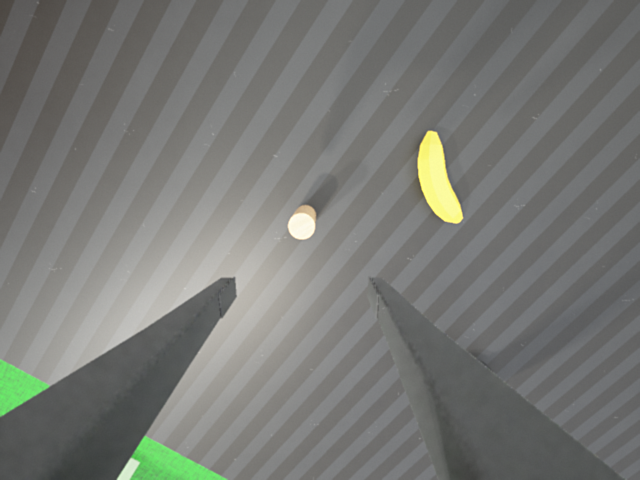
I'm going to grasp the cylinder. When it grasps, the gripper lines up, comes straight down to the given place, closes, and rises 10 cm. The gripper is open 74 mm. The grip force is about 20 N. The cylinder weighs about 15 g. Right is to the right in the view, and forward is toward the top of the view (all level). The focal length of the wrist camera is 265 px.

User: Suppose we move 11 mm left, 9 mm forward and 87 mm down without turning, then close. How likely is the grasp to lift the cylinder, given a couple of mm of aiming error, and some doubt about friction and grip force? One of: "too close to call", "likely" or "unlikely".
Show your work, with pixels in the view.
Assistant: Open fingertips: [253, 235] and [338, 235]
Their height above the table: 63 mm
Way in: clear.
Between the pads: nothing. They close 3 mm short of it.
Answer: unlikely

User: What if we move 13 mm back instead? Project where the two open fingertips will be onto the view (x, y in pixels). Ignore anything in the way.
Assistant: [237, 308] and [366, 308]

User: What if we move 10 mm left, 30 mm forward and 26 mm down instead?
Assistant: [229, 225] and [346, 225]

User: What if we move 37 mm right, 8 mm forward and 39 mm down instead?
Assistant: [304, 253] and [411, 253]

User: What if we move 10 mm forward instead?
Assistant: [234, 270] and [368, 270]
